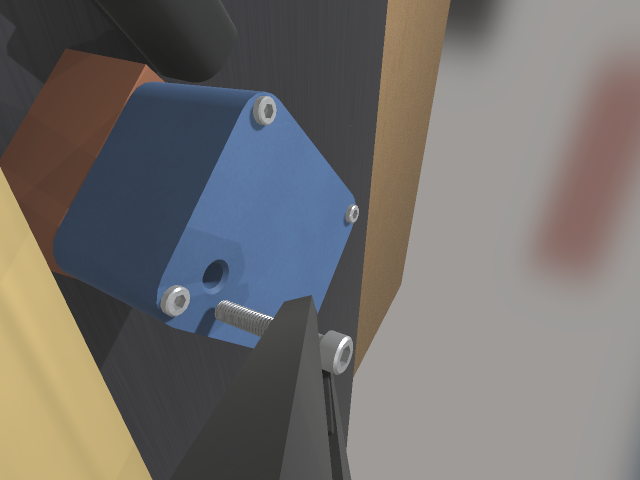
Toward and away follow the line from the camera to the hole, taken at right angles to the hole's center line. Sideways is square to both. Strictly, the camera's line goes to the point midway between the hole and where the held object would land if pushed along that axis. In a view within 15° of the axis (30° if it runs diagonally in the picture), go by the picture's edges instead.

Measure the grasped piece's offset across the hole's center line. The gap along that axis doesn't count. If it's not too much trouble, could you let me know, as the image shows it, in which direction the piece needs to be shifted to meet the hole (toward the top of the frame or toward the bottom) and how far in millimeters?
Toward the top of the frame, 6.4 mm

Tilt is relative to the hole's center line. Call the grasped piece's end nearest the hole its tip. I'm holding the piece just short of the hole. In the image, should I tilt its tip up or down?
Up

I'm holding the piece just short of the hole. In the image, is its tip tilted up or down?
Down

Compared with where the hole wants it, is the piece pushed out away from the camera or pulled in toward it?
Pushed out
